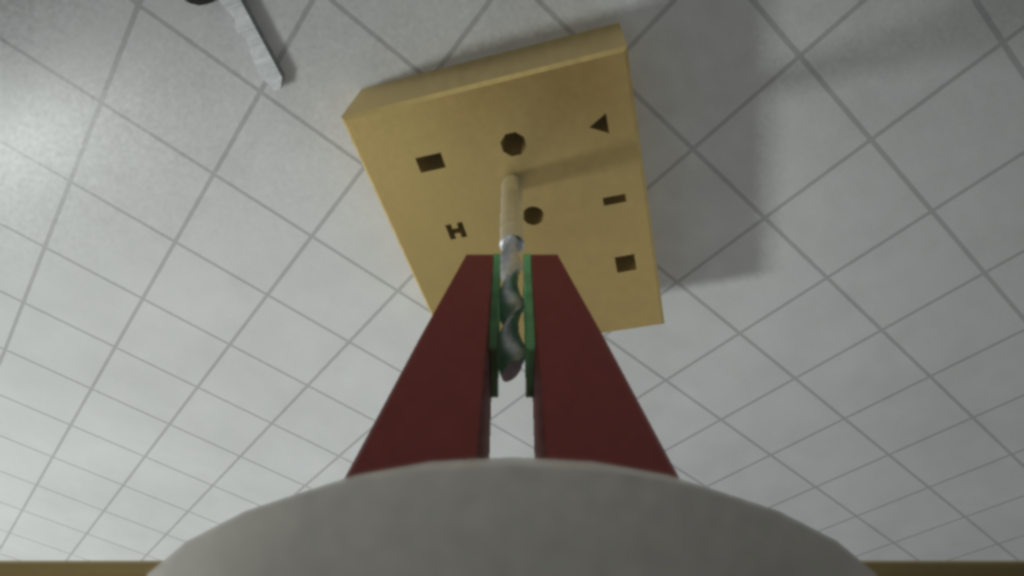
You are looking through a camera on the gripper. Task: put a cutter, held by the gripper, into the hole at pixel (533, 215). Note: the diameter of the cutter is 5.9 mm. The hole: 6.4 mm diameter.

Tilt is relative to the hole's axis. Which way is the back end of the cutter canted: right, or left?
It's canted right.
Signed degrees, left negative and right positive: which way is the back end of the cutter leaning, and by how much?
+3.0°
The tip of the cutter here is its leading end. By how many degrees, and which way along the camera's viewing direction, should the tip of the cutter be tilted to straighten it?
3.7° toward the camera
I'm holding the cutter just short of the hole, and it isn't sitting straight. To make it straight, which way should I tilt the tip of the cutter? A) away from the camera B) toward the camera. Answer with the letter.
B
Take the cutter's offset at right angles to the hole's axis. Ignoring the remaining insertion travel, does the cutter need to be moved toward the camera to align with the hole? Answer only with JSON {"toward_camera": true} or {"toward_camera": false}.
{"toward_camera": false}
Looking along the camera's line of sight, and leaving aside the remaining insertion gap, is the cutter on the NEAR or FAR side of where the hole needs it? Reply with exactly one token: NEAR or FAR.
NEAR
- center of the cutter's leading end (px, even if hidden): (512, 183)
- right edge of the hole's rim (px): (543, 216)
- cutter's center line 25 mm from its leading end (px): (512, 226)
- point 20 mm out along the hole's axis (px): (531, 254)
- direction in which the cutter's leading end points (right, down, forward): [0.00, -0.57, 0.82]
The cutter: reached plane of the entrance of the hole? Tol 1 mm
yes
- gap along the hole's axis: 0 mm
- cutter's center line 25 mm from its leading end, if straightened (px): (506, 231)
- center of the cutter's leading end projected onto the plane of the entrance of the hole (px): (512, 183)
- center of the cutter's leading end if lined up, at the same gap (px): (533, 216)
